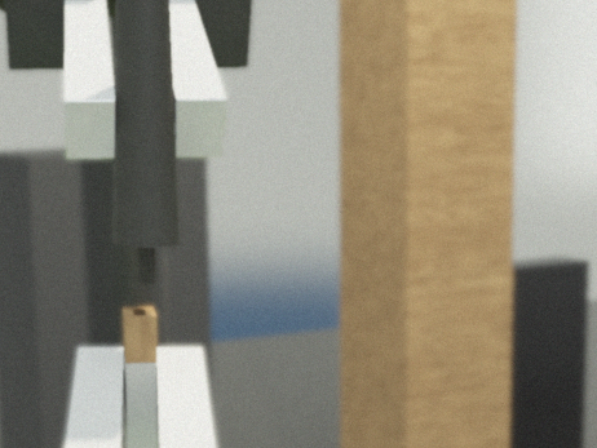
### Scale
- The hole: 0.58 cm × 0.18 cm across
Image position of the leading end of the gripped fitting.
(146, 282)
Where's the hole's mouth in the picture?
(139, 311)
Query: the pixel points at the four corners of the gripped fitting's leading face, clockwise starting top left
(137, 280), (143, 280), (156, 284), (150, 285)
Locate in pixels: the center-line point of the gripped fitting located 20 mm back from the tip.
(144, 148)
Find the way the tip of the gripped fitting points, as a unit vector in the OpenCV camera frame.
[0.02, 0.99, 0.16]
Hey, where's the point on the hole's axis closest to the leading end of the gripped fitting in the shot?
(139, 279)
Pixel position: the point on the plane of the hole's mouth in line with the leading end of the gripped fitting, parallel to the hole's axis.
(147, 315)
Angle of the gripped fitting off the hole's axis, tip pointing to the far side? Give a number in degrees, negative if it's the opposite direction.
0
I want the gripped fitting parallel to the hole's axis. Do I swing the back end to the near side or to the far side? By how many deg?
0°
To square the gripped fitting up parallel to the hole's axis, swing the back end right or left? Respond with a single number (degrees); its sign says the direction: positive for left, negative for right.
0
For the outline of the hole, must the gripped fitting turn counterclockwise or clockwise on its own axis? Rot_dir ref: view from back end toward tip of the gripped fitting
clockwise
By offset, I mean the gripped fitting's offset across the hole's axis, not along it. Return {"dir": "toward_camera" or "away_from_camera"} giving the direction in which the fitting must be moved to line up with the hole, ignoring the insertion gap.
{"dir": "away_from_camera"}
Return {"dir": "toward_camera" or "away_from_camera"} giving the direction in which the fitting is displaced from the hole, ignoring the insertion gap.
{"dir": "toward_camera"}
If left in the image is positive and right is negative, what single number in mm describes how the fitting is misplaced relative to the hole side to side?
-1.2 mm
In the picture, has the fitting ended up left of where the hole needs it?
No
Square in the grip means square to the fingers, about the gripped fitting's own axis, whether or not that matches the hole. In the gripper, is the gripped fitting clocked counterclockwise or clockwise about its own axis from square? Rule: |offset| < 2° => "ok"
counterclockwise
